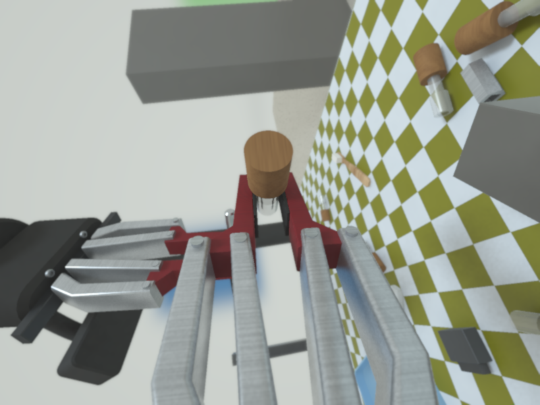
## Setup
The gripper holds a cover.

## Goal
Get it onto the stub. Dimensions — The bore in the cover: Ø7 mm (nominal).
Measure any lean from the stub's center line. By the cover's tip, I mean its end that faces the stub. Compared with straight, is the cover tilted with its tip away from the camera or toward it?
It's tilted with its tip away from the camera.
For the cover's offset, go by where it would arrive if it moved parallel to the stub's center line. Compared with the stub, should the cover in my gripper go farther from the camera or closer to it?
It should go farther from the camera.
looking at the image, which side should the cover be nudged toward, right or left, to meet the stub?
left
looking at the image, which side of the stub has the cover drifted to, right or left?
right
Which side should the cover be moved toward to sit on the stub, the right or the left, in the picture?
left
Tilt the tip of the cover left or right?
Left
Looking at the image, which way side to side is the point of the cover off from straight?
Right
